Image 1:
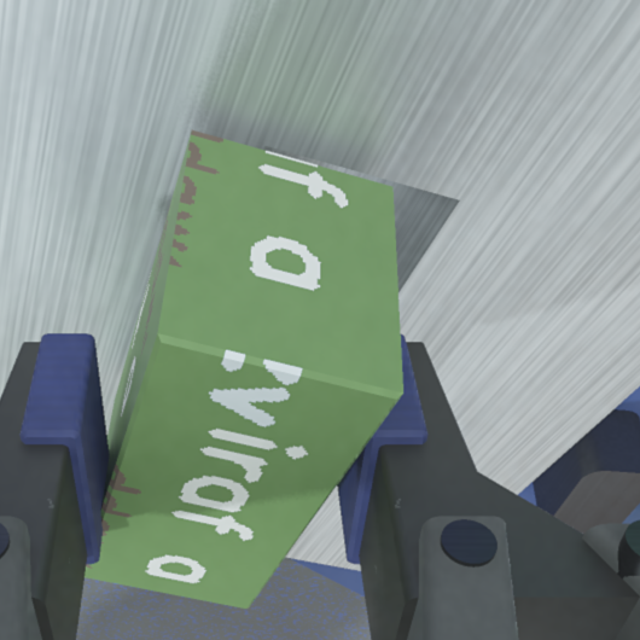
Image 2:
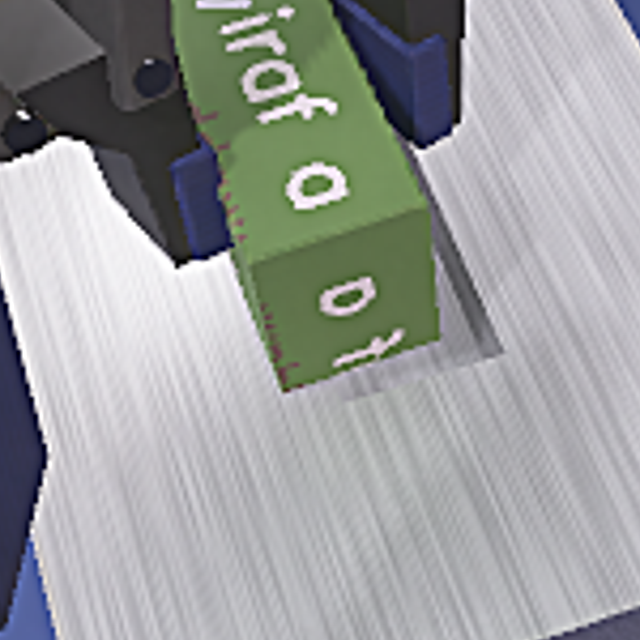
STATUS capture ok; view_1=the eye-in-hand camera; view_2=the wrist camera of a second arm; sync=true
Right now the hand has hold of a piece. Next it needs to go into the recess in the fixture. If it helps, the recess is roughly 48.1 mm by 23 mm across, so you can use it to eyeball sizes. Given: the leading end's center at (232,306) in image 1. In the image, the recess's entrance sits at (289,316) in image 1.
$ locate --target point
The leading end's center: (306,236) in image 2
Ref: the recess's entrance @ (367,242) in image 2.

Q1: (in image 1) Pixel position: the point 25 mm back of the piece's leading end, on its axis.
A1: (216,471)
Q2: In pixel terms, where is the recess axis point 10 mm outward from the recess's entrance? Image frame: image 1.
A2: (288,375)
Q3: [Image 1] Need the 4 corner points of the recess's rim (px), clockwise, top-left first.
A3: (264,145), (460,200), (305,433), (161,402)
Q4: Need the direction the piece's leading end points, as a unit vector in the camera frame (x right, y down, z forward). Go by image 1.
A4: [0.08, -0.81, 0.59]
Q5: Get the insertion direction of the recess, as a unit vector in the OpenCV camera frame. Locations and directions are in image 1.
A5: [0.05, -0.82, 0.57]
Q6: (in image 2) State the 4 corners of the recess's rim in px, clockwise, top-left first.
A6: (241,141), (390,101), (506,353), (341,403)
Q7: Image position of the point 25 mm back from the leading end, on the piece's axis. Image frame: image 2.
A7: (281,113)
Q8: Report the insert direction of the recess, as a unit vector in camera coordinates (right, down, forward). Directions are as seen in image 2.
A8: [0.00, 0.53, 0.85]
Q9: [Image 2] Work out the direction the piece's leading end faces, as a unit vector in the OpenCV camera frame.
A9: [0.04, 0.52, 0.85]
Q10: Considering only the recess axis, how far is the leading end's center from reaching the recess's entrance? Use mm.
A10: 3 mm
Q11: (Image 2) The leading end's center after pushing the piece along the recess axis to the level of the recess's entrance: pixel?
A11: (307,248)
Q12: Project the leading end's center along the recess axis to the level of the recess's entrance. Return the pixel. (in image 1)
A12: (233,291)
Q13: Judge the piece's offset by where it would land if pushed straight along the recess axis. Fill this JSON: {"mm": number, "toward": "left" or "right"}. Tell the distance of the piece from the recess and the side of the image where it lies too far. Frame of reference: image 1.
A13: {"mm": 7, "toward": "left"}
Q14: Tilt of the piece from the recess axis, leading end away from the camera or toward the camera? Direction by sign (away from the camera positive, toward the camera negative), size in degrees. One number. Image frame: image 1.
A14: 1
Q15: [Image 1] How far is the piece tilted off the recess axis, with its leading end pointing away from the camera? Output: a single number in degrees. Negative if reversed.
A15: 1
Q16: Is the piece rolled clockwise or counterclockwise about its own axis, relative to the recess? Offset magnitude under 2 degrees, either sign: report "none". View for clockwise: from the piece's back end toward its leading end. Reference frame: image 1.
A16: none
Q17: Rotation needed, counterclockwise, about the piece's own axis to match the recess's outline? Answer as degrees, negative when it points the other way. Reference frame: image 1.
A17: -1
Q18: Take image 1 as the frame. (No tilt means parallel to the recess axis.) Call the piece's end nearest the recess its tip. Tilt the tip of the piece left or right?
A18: Left
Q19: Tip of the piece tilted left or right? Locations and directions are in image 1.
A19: Right
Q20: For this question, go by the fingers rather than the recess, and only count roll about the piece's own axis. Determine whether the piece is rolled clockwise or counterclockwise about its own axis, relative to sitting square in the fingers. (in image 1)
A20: Clockwise
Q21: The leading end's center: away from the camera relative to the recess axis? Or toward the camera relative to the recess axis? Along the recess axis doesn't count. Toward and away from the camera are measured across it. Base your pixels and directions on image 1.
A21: Toward
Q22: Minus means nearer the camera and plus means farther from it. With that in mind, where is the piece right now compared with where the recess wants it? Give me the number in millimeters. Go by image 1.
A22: -4 mm
